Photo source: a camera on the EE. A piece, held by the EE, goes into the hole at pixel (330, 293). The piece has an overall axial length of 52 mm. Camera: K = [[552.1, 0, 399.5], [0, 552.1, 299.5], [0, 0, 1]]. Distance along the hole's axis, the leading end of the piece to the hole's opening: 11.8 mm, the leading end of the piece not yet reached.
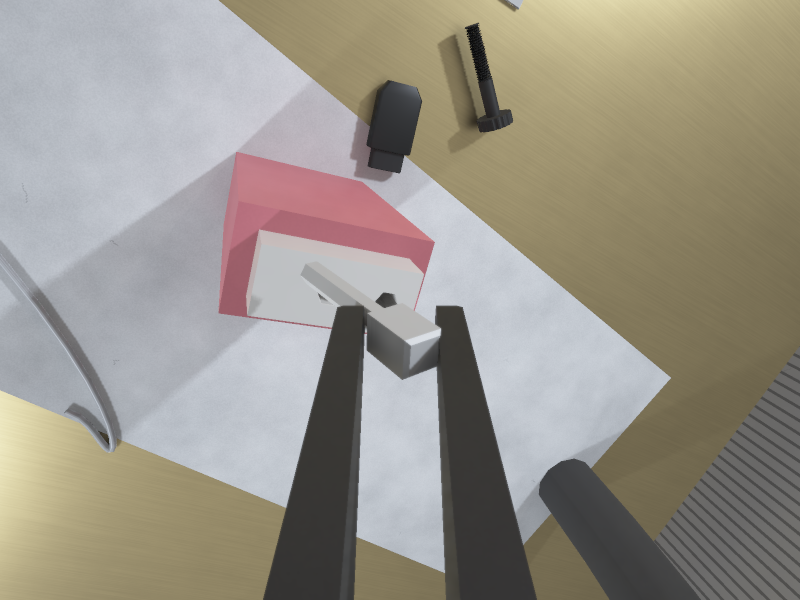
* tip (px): (311, 272)
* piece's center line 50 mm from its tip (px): (418, 351)
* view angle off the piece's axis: 35.6°
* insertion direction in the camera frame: [-0.27, -0.36, 0.89]
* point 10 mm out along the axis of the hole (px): (335, 305)
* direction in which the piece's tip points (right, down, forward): [-0.59, -0.39, 0.71]
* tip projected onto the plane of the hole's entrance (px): (306, 259)
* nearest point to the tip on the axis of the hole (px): (336, 307)
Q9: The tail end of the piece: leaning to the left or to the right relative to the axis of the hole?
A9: right
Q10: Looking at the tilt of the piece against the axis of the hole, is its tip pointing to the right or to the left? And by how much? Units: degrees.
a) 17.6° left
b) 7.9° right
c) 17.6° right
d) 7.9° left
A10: a
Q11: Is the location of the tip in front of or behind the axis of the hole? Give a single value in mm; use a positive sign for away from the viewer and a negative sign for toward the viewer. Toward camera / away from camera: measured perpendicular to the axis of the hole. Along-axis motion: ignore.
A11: -13.4
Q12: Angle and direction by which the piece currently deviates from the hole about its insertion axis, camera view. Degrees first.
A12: 15.2° counterclockwise
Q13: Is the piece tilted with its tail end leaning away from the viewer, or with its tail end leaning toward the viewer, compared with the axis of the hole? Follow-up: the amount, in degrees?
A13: away, 11.7°
